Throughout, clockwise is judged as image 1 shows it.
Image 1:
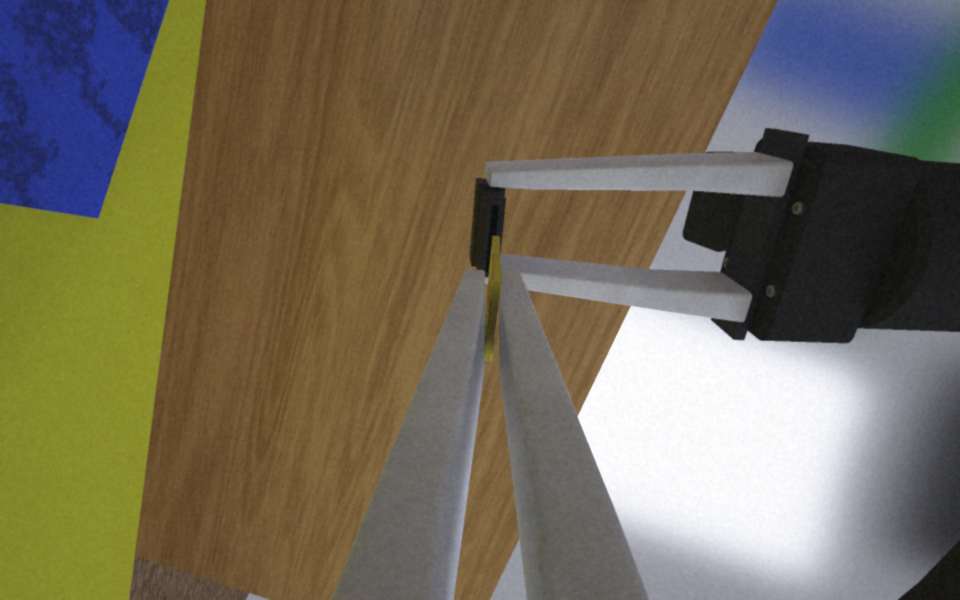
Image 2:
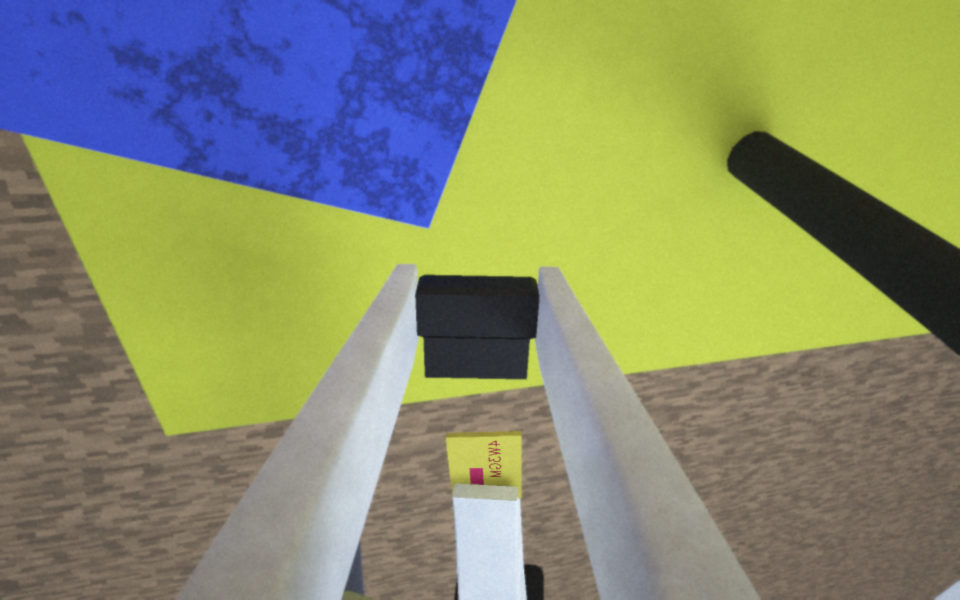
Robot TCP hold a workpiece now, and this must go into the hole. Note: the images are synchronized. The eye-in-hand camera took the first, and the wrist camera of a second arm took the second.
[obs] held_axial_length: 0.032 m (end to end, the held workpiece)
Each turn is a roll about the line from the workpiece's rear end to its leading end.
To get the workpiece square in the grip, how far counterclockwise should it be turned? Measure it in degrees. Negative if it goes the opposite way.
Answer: 5.2
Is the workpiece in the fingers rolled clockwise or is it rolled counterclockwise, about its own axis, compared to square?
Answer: Clockwise
